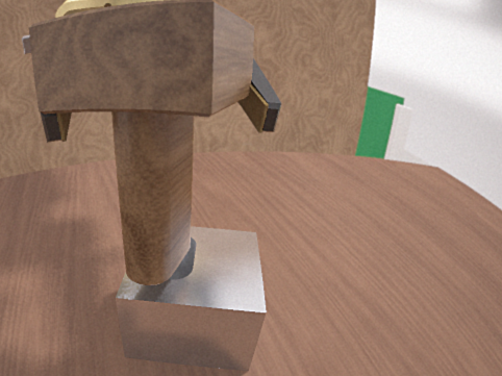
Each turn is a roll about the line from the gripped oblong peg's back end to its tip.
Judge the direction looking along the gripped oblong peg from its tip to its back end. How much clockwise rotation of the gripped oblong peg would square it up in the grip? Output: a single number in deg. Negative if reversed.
31
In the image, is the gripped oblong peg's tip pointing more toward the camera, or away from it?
Away
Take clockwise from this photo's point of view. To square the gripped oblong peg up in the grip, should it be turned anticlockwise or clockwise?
Anticlockwise
